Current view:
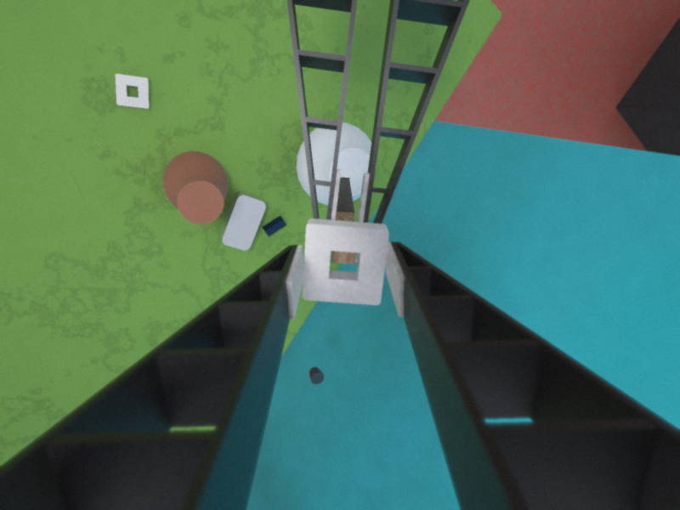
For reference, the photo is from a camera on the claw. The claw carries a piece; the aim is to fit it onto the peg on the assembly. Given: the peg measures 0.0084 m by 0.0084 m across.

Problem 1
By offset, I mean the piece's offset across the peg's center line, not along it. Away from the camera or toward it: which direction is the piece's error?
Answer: Away from the camera.
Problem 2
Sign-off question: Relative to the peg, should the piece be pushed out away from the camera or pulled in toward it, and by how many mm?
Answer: In toward the camera, 2.2 mm
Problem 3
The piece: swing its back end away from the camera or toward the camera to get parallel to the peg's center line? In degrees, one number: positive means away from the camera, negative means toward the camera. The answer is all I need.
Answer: 0
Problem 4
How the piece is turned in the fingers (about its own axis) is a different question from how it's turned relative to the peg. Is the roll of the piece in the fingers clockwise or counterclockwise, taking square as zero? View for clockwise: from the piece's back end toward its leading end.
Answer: Clockwise
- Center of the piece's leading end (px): [344, 258]
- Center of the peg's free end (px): [344, 252]
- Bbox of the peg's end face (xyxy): [331, 239, 357, 264]
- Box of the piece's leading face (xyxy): [304, 217, 386, 296]
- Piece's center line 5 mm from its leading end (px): [344, 263]
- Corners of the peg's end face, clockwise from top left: [333, 239], [357, 241], [355, 264], [331, 262]
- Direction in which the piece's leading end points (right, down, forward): [0.00, -0.32, 0.95]
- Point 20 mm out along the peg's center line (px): [344, 272]
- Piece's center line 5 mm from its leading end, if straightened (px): [344, 263]
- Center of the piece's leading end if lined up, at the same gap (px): [344, 252]
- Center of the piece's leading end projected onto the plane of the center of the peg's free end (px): [344, 258]
